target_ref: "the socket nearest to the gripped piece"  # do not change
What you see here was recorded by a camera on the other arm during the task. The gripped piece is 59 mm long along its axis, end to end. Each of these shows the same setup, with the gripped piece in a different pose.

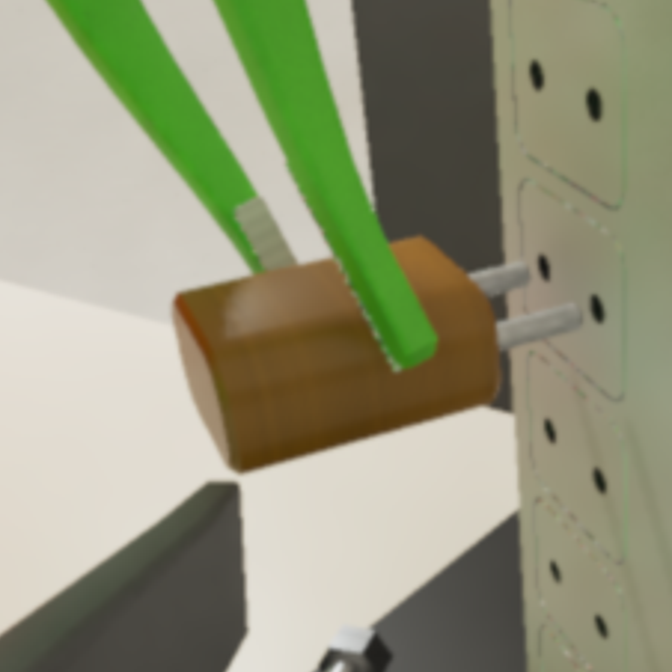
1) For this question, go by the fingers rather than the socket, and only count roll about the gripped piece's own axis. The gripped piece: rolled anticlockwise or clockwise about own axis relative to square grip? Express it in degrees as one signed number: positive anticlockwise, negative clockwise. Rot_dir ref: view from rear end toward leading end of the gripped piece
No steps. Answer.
-29

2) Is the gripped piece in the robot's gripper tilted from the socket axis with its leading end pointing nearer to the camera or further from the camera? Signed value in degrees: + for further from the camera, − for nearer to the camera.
0

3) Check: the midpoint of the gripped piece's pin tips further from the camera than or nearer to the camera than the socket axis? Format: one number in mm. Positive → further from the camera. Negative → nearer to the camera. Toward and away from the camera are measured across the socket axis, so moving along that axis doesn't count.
0.1
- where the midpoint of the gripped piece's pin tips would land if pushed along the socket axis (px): [569, 289]
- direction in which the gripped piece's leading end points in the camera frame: [0.90, -0.26, 0.35]

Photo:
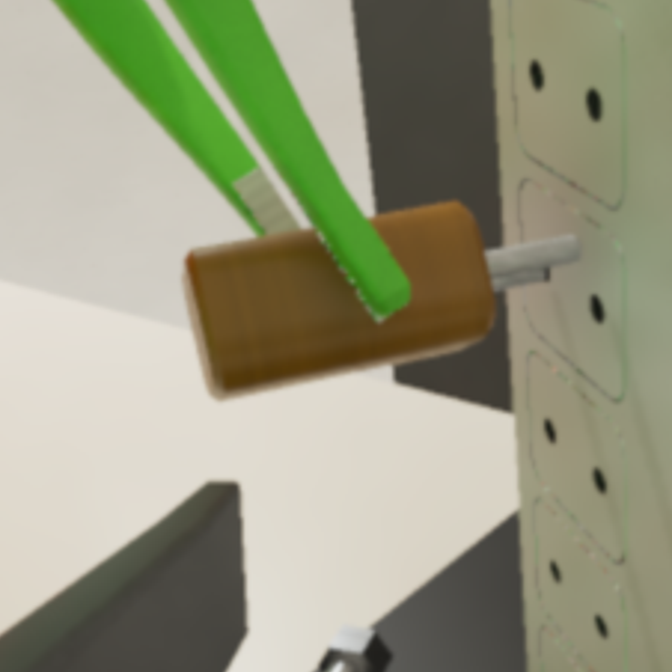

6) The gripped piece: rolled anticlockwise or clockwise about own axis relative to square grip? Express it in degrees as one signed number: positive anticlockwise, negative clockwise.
0

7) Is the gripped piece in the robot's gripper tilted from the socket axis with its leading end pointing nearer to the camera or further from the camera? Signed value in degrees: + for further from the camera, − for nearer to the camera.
-5

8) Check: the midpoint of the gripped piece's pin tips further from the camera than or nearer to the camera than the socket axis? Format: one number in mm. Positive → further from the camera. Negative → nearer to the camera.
-2.6
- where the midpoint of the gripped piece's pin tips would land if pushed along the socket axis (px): [568, 256]
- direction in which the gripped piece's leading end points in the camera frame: [0.93, -0.22, 0.28]

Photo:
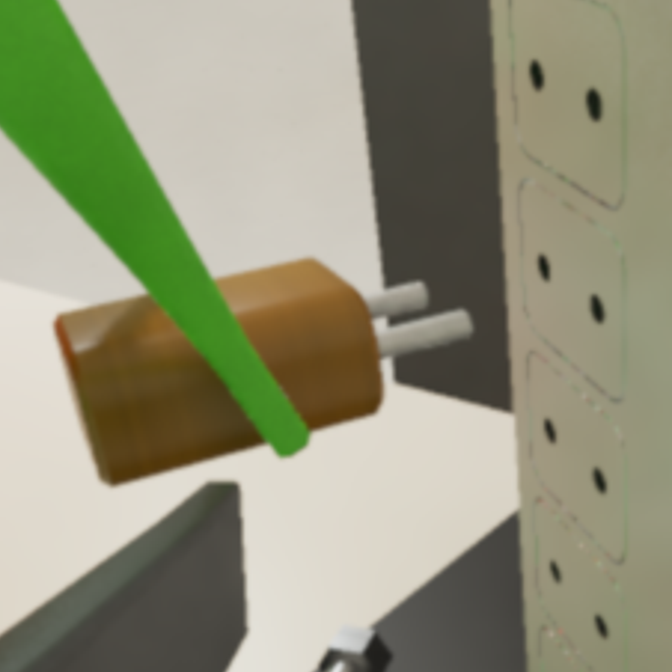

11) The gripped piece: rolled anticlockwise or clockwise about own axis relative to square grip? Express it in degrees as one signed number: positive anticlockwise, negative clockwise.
8

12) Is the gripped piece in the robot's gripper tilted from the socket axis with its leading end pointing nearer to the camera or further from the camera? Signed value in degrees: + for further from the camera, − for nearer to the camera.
0

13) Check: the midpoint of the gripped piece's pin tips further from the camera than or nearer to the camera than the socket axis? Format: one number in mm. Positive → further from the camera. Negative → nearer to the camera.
3.4
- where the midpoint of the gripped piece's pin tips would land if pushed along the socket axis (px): [558, 279]
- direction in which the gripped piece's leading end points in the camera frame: [0.90, -0.26, 0.35]

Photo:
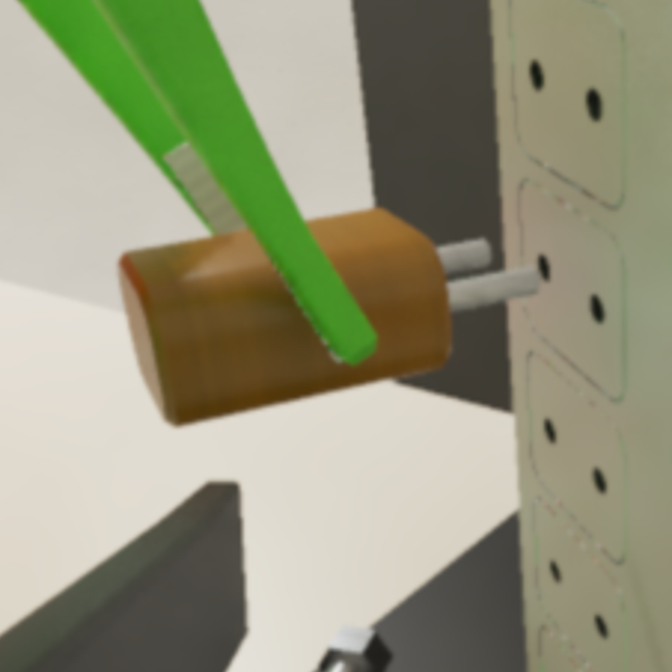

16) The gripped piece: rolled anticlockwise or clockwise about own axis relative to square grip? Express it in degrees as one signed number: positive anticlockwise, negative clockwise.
-9

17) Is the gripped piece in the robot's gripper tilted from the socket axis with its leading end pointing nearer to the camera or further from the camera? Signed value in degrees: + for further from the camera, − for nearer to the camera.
0

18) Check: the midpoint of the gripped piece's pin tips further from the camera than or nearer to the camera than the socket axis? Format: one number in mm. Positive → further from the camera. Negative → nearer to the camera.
-2.3
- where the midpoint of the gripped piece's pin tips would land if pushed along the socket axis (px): [566, 251]
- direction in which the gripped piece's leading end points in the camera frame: [0.91, -0.22, 0.35]

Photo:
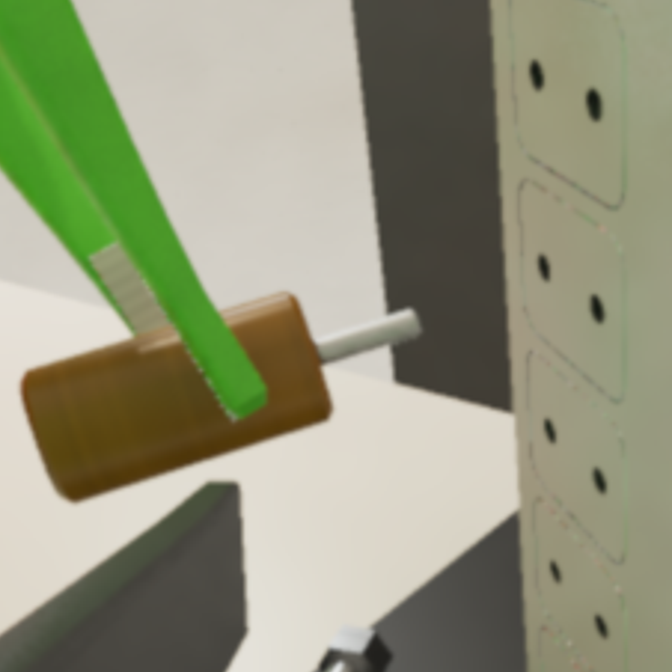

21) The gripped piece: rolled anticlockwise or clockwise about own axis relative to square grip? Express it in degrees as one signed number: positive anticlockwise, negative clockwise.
0

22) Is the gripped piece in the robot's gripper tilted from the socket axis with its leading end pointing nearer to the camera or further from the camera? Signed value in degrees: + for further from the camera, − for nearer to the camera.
-9

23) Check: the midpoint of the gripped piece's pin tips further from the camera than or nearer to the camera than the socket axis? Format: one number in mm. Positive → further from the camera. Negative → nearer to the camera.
7.8
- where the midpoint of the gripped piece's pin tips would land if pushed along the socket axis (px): [550, 288]
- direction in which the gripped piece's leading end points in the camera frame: [0.93, -0.31, 0.19]

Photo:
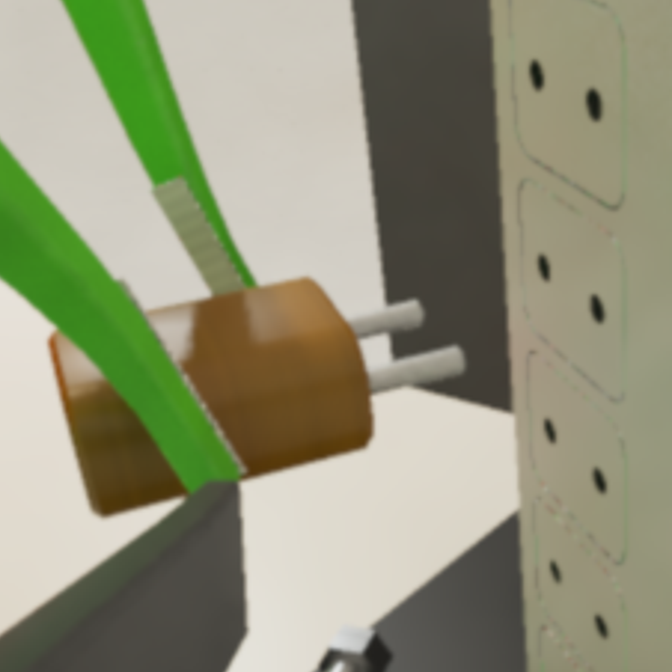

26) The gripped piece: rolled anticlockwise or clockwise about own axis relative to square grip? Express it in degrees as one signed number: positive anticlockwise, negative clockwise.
0

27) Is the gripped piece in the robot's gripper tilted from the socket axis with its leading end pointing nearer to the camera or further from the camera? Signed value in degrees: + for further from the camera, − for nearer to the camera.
-2

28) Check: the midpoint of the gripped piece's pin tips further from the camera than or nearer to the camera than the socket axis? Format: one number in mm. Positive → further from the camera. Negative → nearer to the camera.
4.2
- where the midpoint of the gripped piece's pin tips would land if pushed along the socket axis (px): [562, 303]
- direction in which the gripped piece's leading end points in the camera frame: [0.91, -0.24, 0.32]

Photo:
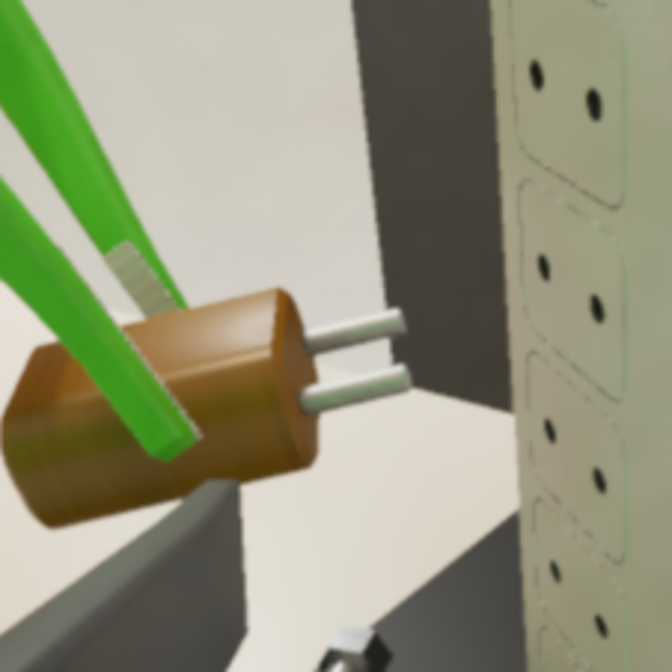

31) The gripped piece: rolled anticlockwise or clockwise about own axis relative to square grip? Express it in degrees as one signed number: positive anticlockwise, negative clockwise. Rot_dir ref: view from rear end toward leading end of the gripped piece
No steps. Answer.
-22

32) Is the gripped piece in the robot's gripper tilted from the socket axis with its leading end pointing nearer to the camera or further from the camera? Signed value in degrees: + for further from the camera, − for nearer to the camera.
-21

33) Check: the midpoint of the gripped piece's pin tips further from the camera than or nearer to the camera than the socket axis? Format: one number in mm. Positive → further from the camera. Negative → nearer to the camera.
-2.9
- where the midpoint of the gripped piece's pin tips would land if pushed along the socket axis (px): [580, 303]
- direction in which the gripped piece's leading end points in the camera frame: [0.97, -0.23, 0.00]

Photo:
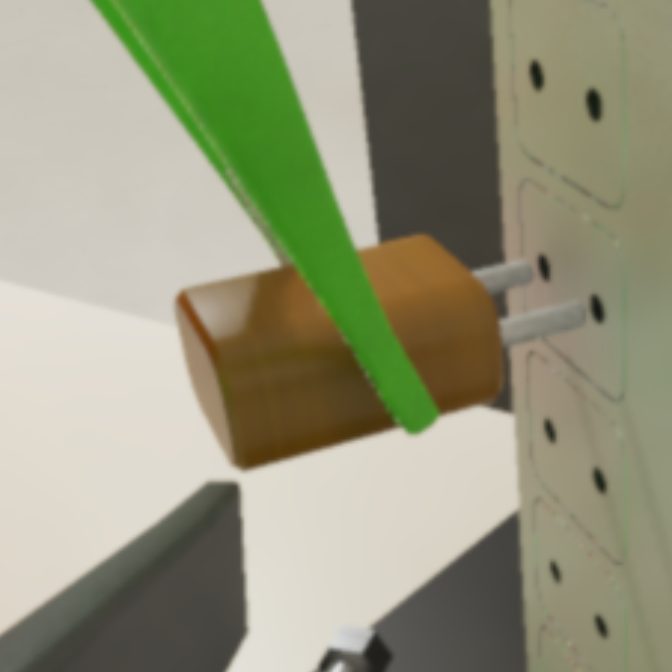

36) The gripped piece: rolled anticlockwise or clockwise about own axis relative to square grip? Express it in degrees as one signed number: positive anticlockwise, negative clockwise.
0

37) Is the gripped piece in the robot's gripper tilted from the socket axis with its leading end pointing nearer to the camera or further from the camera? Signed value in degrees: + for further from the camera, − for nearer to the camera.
0

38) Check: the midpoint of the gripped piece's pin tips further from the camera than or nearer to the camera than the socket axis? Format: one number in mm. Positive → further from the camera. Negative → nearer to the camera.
0.0
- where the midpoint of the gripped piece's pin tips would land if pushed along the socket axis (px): [569, 287]
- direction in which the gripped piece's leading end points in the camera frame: [0.90, -0.26, 0.35]
